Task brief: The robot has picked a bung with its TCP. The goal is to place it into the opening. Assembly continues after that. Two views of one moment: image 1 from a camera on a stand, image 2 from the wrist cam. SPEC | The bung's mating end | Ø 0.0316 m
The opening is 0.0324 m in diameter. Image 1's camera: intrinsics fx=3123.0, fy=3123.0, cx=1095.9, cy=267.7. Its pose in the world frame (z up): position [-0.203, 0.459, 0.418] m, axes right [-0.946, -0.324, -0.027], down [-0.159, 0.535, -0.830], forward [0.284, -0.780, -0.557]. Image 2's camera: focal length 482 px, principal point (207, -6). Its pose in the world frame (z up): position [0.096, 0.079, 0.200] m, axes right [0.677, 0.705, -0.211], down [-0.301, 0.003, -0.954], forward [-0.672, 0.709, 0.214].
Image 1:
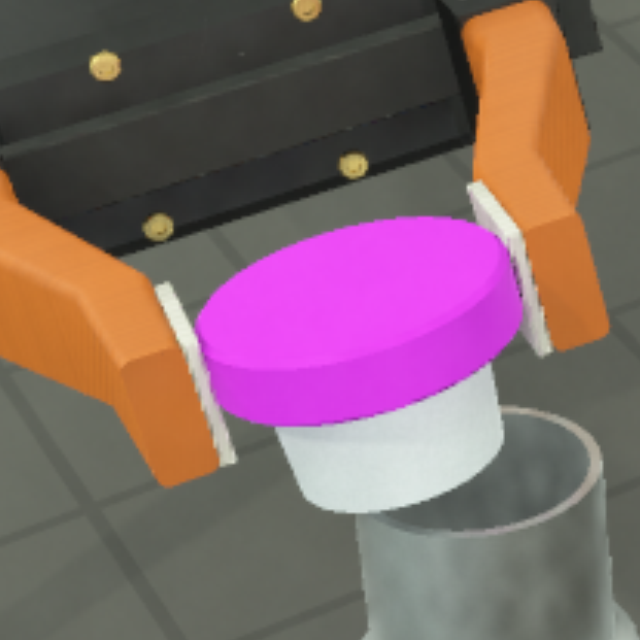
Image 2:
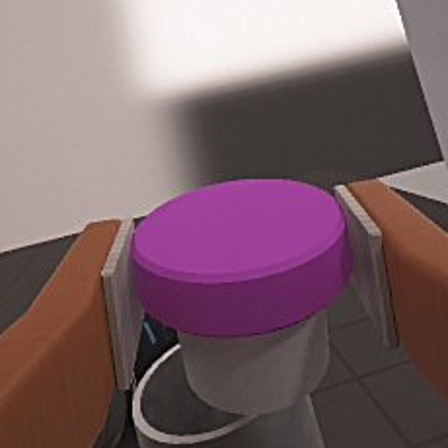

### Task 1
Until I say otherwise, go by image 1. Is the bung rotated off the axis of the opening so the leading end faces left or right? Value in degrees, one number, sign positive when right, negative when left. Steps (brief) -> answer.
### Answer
Leading end at (402, 458)
20 mm back along its center line: (365, 336)
If it were straight, that would be at (388, 336)
The difference has a component of 22.9 px left
At about 7.31 px/mm, that's 22.9 / 7.31 = 3.1 mm
Its tail end leans asin(3.1 / 20) = 9° that way, so its leading end points right
So: +9
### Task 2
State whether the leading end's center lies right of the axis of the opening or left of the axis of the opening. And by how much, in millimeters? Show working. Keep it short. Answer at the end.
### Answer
Leading end at (402, 458), opening at (476, 469)
Gap along the axis ≈ 2.7 mm
Pushed straight in, it lands at (404, 474)
Its miss has a component of 72.4 px left
Scale that way ≈ 7.11 px/mm
Offset = 72.4 / 7.11 = 10.2 mm
So: 10.2 mm left
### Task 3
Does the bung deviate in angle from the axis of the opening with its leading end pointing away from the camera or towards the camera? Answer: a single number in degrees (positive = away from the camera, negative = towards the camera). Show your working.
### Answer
If it were straight, the bung would be seen about 59° from end-on
It's seen about 64° from end-on
Its tail end leans 64 - 59 = 5° away from the camera, so its leading end points towards the camera
So: -5
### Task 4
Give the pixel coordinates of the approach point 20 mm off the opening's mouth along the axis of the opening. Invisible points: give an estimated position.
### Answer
(464, 349)
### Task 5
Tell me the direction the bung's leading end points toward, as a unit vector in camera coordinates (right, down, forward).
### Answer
[0.16, 0.88, 0.44]
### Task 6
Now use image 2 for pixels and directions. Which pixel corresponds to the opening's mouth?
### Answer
(214, 372)
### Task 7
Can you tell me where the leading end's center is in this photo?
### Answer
(256, 354)
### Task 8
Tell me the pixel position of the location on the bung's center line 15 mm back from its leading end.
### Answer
(245, 280)
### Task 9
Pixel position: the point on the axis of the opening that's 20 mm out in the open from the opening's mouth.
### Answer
(188, 275)
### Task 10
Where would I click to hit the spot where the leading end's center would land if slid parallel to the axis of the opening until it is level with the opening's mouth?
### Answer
(260, 368)
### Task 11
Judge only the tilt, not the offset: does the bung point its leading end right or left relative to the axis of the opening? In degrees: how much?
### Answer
7 degrees left
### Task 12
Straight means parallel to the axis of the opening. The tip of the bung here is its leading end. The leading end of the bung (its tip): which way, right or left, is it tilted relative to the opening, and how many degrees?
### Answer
Left, 7°
